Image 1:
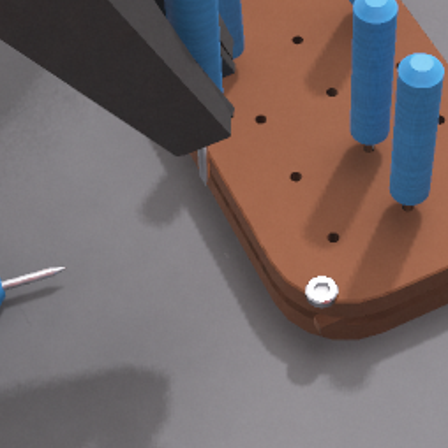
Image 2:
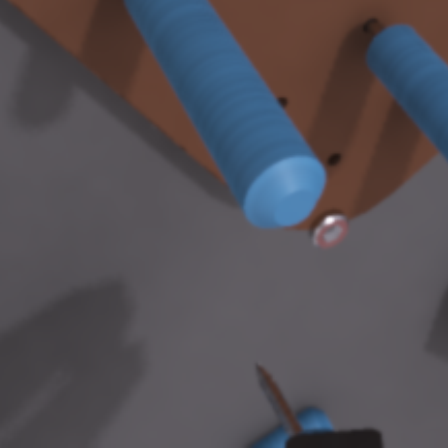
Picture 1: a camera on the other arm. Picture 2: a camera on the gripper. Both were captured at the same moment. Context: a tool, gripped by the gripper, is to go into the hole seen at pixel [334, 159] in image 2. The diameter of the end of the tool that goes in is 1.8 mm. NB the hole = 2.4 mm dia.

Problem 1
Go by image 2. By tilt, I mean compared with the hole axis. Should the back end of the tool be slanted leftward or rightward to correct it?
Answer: It should be slanted leftward.
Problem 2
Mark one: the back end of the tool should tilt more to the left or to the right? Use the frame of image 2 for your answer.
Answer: left
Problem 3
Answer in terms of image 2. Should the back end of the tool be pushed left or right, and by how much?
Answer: Left, 3°
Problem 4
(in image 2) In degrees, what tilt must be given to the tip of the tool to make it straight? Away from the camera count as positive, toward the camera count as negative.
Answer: -5°
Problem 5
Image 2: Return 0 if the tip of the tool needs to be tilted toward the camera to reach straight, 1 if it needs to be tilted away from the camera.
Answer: 0
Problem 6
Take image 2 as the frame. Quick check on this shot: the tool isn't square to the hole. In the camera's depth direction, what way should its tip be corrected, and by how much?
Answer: Toward the camera, 5°
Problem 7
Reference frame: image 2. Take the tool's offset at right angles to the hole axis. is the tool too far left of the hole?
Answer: yes
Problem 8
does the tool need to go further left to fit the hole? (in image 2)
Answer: no
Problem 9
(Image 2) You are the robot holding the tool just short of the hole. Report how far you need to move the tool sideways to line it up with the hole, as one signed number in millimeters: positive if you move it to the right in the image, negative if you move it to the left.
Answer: +23 mm
